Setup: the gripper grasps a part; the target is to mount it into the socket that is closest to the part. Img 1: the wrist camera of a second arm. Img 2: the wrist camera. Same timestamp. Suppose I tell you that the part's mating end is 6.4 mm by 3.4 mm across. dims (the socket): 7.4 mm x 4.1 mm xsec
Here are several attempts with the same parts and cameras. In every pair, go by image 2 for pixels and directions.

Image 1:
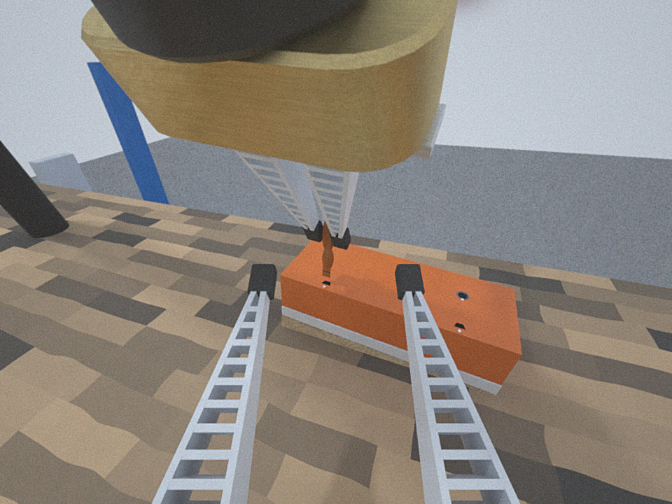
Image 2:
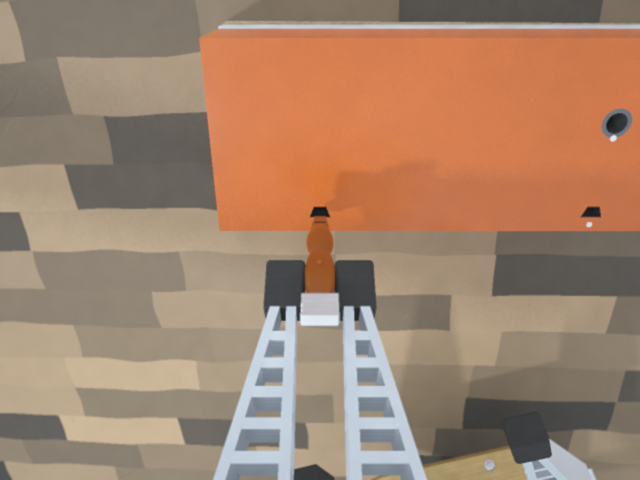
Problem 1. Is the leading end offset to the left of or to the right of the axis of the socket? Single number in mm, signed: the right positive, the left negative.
0
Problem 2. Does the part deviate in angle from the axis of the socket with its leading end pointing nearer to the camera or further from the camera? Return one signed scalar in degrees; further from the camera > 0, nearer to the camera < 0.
0
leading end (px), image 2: (319, 220)
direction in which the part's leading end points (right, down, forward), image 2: [0.00, -0.46, 0.89]

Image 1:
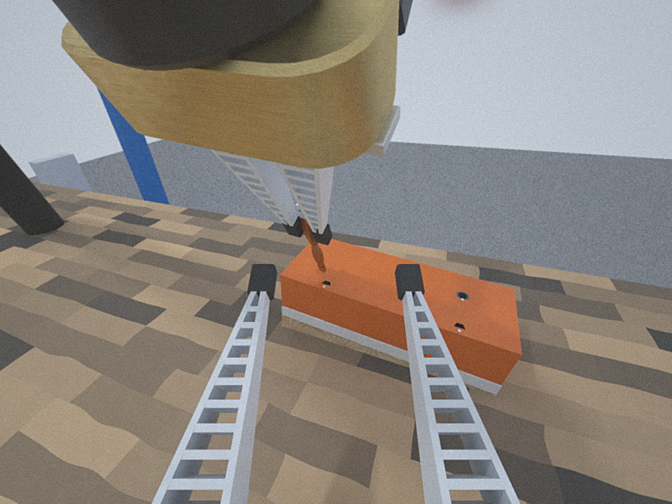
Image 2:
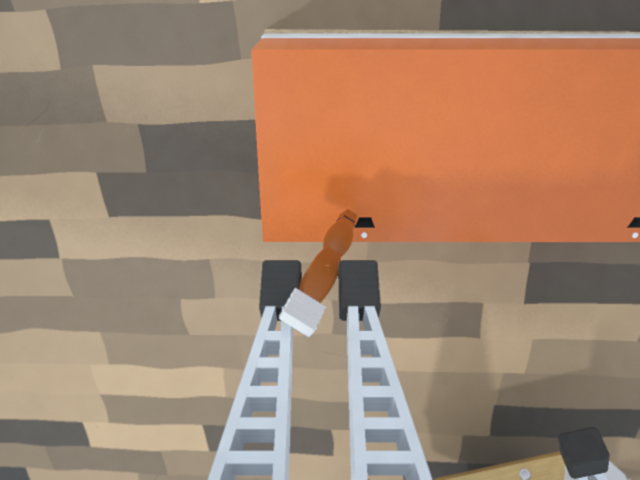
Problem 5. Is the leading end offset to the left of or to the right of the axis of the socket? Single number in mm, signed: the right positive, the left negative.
-5
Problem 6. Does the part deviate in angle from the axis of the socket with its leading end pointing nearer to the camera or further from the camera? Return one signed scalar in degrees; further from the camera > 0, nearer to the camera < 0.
-2
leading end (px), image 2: (350, 215)
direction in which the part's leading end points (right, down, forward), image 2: [0.28, -0.52, 0.81]

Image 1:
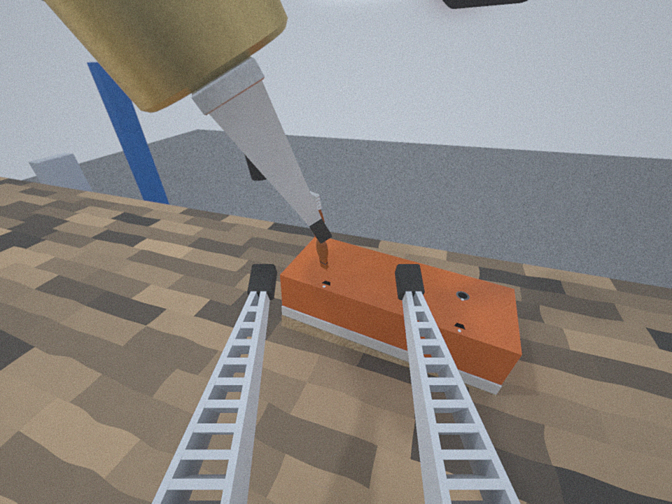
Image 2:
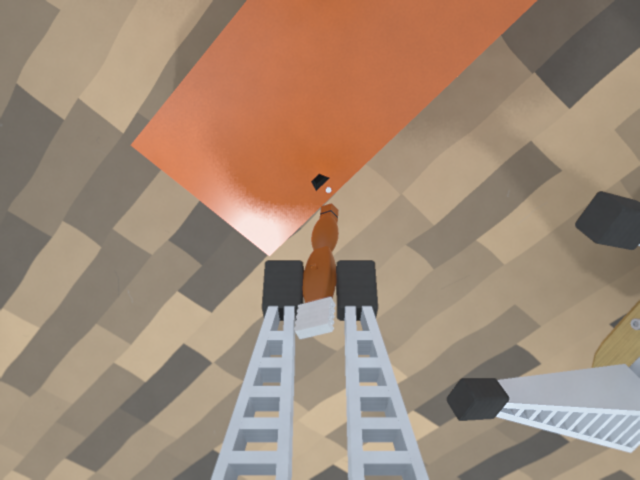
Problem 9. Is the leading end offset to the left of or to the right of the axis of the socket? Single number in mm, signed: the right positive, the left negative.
3
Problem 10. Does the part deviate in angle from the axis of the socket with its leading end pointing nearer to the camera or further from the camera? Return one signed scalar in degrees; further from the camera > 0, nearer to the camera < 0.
-8
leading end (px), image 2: (328, 208)
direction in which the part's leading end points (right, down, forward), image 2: [0.08, -0.59, 0.80]

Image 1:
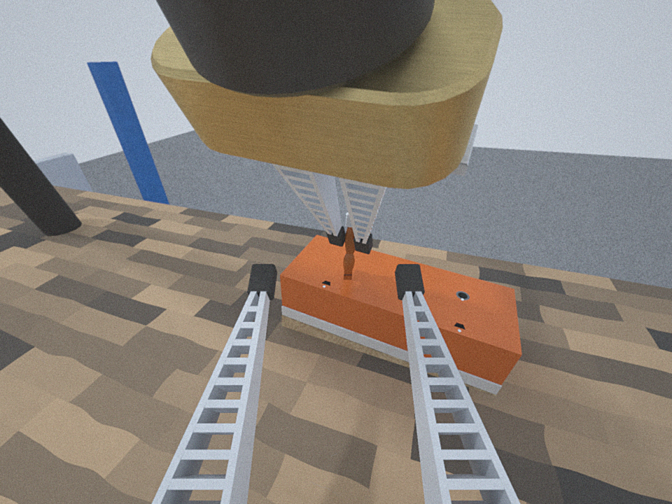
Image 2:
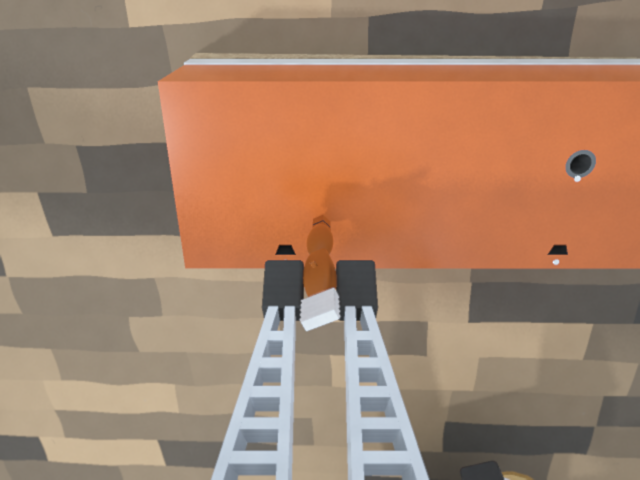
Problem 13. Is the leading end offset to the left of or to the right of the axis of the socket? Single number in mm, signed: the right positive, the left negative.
11
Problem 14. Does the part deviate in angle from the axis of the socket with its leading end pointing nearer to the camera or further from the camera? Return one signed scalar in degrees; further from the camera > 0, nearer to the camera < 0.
0
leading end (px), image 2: (319, 220)
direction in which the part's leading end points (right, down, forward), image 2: [0.00, -0.46, 0.89]

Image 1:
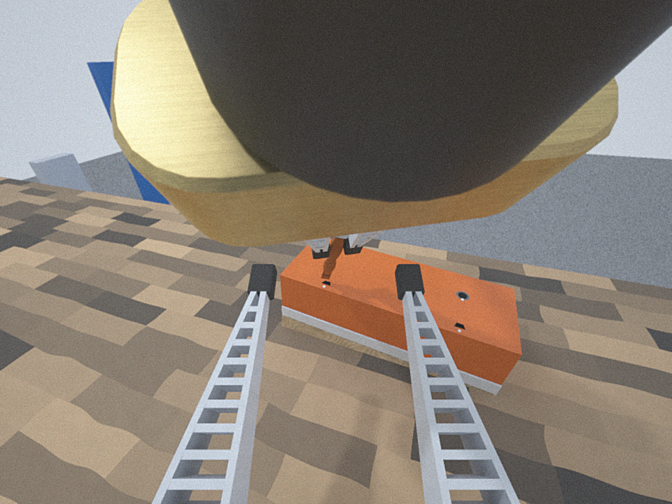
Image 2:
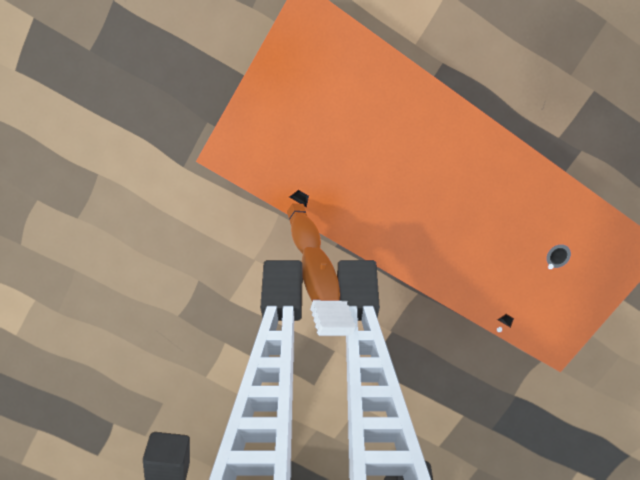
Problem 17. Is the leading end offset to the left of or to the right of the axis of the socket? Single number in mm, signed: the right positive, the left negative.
-2
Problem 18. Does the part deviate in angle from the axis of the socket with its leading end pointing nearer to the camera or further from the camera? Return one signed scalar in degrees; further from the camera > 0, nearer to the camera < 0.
-18
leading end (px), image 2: (296, 207)
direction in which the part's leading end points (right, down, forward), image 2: [-0.22, -0.59, 0.78]
